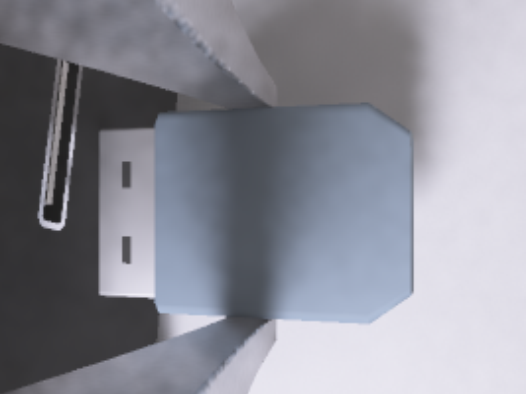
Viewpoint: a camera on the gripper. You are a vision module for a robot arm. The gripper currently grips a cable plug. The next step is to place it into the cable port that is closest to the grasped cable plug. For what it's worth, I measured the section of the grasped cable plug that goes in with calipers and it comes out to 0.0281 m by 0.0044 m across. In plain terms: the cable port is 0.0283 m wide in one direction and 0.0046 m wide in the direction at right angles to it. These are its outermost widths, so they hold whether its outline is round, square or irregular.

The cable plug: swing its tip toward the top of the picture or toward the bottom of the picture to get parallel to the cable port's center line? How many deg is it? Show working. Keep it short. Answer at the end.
Tip at [105, 212]
50 mm back along its center line: [403, 212]
If it were straight, that would be at [403, 212]
The difference has a component of 0.0 px toward the top of the picture
At about 6.72 px/mm, that's 0.0 / 6.72 = 0.0 mm
Its rear end leans asin(0.0 / 50) = 0° that way
Answer: 0°
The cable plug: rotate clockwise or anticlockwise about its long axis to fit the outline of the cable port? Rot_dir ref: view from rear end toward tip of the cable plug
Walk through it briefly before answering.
Across its tip, its midline runs from [105, 294] to [105, 129]
Matched to the cable port, that would run from [97, 295] to [113, 132]
So it's rolled about 10° anticlockwise
Answer: Clockwise
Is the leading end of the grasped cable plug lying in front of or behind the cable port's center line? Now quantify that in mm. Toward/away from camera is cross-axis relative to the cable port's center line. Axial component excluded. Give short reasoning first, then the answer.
Tip at [105, 212], cable port at [62, 130]
Gap along the axis ≈ 0.2 mm
Pushed straight in, it lands at [104, 212]
Its miss has a component of 40.2 px away from the viewer
Scale that way ≈ 3.52 px/mm
Offset = 40.2 / 3.52 = 11.4 mm
Answer: Behind, 11.4 mm
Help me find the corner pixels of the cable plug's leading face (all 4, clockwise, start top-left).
[98, 128], [112, 131], [112, 292], [98, 296]
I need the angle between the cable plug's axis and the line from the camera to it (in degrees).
59°
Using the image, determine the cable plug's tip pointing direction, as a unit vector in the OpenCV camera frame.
[-0.96, 0.00, 0.29]
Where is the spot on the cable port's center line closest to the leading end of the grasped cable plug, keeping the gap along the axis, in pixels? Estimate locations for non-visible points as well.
[63, 130]
